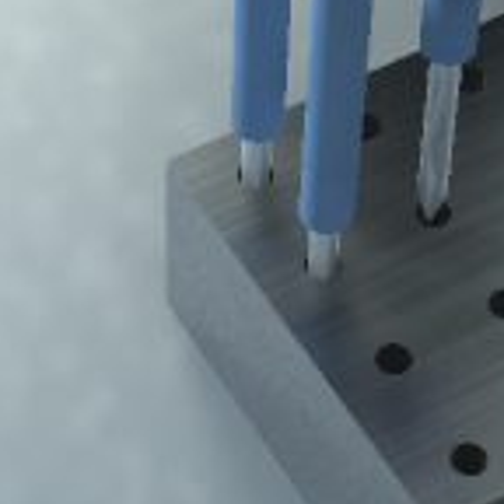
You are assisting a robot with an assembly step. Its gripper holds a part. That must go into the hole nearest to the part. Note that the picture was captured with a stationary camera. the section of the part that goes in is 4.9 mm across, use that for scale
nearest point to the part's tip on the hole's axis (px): (434, 207)
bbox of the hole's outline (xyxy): [415, 198, 451, 227]
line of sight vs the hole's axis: 38°
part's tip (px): (429, 219)
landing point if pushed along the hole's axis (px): (428, 224)
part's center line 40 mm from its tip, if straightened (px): (448, 61)
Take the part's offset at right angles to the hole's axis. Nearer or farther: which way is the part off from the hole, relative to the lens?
Nearer
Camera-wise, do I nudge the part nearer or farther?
farther
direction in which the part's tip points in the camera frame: [-0.04, 0.69, 0.73]
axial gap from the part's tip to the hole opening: 1 mm
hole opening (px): (433, 212)
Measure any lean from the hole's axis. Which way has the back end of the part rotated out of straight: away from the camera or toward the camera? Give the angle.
Away from the camera, 3°
